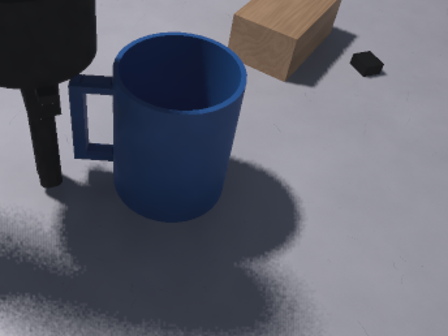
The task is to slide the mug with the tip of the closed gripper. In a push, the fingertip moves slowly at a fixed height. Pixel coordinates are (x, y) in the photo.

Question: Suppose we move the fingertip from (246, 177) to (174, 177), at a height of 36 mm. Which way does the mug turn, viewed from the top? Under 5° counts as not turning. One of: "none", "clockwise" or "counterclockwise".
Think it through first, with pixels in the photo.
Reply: In the photo, it goes mostly left.
The center of mass is at (163, 135). Projected to the push's height, it's at (163, 143).
The push's line passes below the center of mass.
Pushing left, below the center of mass, turns it clockwise.
Answer: clockwise
